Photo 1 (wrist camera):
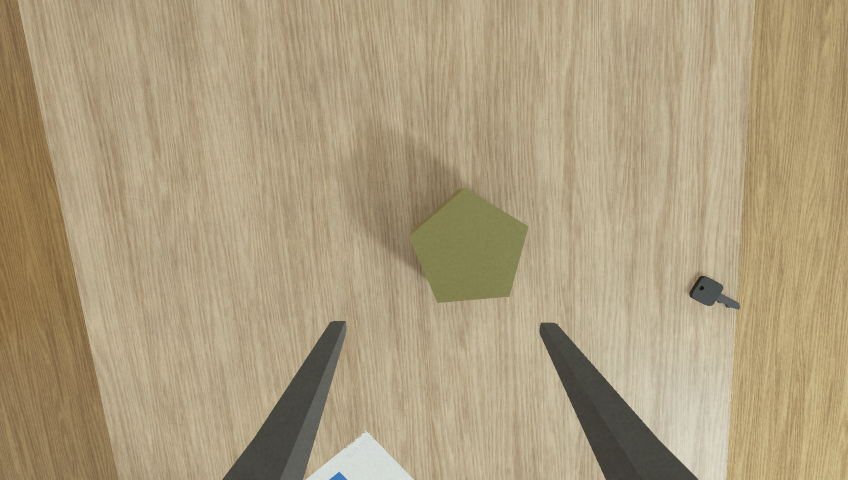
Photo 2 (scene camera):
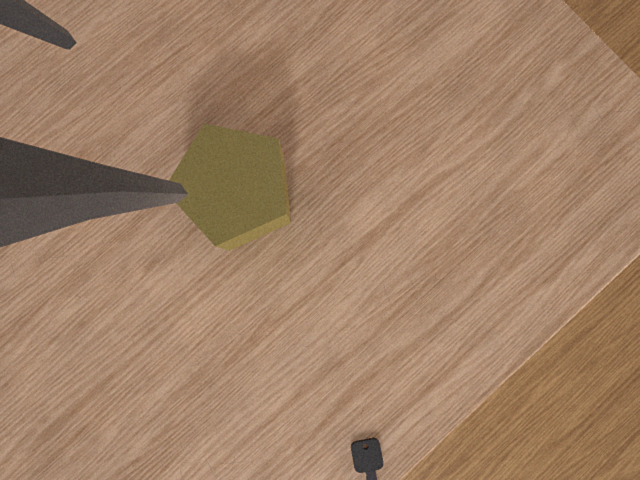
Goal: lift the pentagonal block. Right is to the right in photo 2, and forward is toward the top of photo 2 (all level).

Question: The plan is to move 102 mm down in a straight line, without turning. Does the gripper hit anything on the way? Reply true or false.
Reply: true
